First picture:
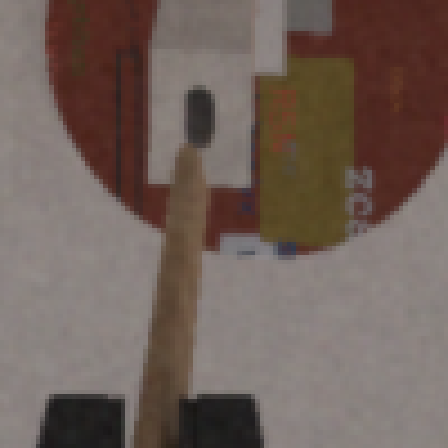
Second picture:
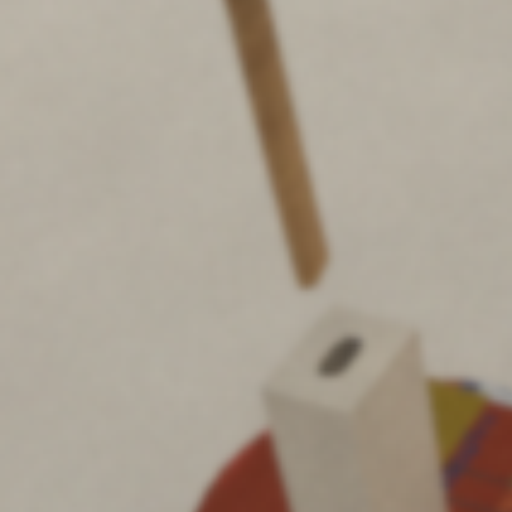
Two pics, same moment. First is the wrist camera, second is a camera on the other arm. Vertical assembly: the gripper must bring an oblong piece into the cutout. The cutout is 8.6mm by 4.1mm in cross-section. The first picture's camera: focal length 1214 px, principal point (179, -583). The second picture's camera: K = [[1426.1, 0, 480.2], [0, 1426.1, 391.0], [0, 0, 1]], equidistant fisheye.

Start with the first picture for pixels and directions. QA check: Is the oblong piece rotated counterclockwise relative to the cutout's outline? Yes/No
Yes

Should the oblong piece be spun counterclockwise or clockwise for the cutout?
Clockwise

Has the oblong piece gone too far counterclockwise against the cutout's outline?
Yes

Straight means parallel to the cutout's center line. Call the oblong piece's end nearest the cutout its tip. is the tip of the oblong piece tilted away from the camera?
yes

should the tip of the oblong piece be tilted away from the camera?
no

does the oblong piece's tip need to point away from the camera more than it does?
no

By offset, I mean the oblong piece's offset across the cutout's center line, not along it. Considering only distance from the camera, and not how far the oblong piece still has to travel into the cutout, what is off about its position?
It is too close to the camera

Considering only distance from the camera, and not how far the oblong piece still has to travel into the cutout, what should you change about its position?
Move it farther from the camera

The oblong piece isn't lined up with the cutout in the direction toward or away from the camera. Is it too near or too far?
Too near
